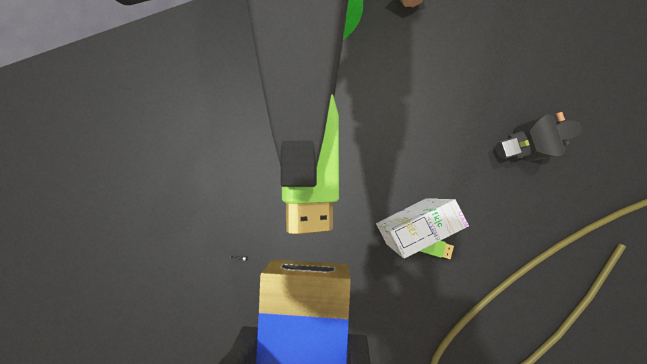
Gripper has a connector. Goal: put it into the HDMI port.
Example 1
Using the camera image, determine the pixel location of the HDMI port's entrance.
[307, 268]

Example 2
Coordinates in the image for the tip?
[311, 231]

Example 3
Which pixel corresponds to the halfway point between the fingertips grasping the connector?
[302, 185]

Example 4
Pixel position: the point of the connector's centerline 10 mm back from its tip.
[310, 198]

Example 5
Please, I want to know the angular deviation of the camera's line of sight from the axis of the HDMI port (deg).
73

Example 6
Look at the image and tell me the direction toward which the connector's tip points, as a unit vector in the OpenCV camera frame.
[0.01, 1.00, 0.02]

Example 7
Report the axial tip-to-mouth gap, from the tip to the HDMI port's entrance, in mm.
8.7

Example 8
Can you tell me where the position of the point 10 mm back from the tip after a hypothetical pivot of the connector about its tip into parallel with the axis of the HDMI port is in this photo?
[312, 198]

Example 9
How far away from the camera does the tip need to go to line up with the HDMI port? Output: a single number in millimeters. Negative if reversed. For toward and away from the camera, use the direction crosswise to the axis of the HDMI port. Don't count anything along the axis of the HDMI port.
-8.0

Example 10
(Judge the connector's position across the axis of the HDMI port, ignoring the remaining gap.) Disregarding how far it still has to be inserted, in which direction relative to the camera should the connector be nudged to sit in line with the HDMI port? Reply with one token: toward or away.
toward

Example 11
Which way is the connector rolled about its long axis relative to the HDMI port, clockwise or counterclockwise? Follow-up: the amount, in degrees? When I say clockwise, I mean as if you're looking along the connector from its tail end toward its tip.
26° counterclockwise

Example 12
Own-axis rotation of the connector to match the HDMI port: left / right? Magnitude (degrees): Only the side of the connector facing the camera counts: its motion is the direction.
26° left
